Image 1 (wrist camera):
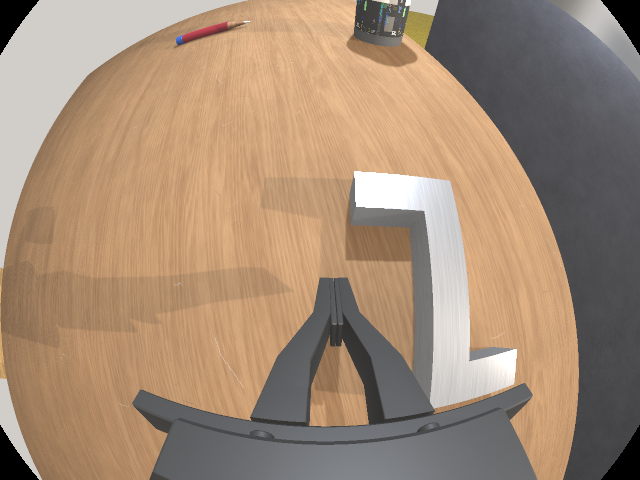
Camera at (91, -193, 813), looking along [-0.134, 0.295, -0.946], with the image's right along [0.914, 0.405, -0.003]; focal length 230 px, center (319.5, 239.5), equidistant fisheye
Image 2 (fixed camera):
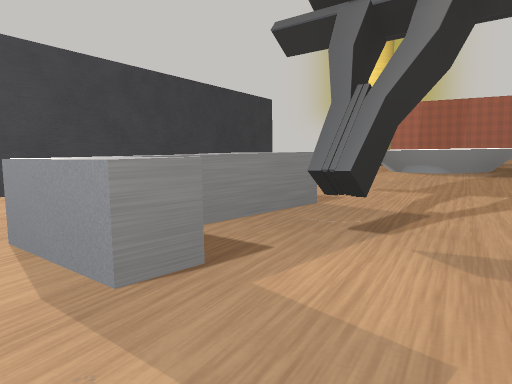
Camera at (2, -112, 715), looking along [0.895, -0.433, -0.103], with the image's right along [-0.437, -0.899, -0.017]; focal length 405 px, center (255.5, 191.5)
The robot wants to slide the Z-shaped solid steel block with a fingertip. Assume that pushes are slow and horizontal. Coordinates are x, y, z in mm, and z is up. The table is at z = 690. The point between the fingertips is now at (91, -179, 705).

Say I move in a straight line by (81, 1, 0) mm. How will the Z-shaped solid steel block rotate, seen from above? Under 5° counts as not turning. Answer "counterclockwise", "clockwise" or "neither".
counterclockwise

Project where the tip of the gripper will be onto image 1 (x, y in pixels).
(471, 339)

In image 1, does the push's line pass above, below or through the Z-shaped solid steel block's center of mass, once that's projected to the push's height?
Below it
